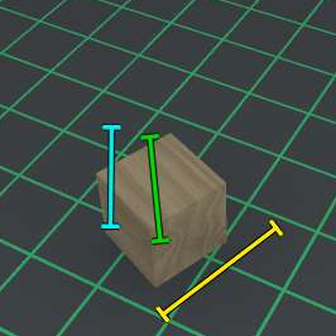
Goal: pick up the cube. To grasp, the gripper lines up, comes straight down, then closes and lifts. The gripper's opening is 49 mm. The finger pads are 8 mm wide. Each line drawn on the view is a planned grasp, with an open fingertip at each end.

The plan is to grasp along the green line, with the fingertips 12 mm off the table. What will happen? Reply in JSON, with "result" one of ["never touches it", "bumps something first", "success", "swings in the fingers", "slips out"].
{"result": "bumps something first"}
